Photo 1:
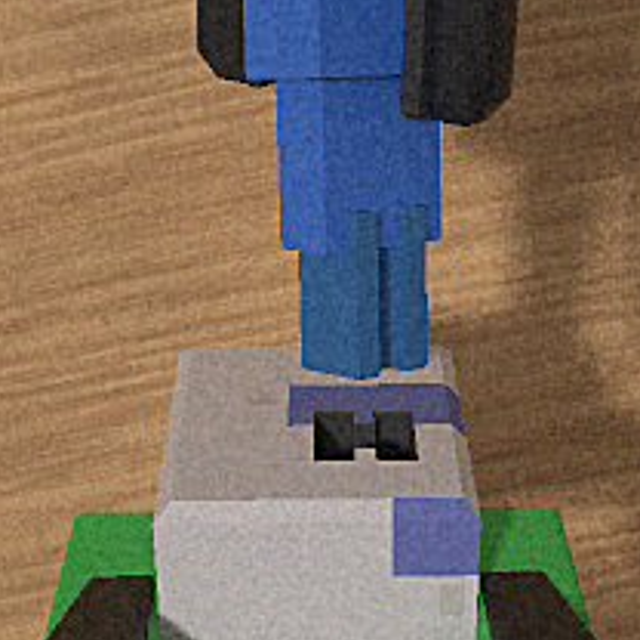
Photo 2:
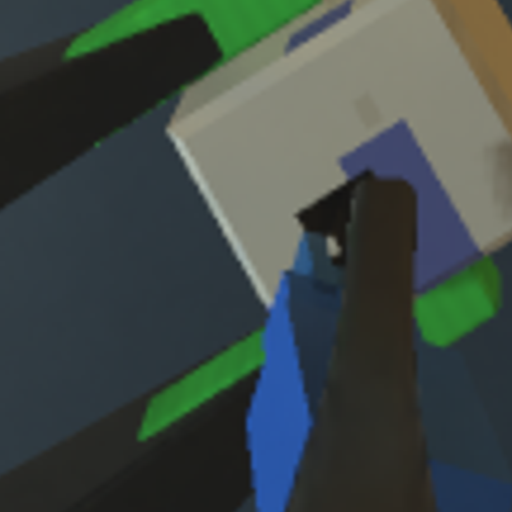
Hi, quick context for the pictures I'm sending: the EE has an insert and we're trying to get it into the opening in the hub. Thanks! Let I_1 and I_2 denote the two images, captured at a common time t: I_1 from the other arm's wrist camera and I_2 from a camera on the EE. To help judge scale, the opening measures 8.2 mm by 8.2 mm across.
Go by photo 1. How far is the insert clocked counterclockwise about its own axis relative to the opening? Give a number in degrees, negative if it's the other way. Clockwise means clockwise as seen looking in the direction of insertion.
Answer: 39.3
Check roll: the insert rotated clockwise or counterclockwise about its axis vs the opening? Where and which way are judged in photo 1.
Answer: Counterclockwise
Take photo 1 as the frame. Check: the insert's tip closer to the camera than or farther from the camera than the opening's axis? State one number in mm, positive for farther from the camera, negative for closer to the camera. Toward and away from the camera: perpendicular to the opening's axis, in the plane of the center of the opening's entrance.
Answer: -2.1
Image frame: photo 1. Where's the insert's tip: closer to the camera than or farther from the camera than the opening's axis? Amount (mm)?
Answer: Closer, 2.1 mm
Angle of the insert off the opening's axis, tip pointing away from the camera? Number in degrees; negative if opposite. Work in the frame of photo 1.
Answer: -15.5
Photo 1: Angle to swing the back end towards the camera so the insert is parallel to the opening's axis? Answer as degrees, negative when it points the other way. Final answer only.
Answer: 15.5
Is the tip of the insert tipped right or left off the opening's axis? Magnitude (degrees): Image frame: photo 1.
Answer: Right, 1.4°
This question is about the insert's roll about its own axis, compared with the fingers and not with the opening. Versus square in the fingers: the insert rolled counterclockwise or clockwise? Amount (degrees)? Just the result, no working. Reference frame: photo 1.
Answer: Clockwise, 16.1°
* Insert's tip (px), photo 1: [364, 368]
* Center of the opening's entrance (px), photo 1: [364, 435]
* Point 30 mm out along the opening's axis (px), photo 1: [366, 81]
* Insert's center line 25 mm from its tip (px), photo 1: [358, 46]
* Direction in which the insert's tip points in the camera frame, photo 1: [0.03, 0.97, 0.25]
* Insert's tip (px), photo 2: [326, 282]
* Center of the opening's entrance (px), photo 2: [355, 231]
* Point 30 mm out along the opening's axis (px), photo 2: [313, 424]
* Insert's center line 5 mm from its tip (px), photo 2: [332, 302]
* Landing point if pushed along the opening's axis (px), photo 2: [336, 241]
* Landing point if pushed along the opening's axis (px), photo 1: [364, 447]
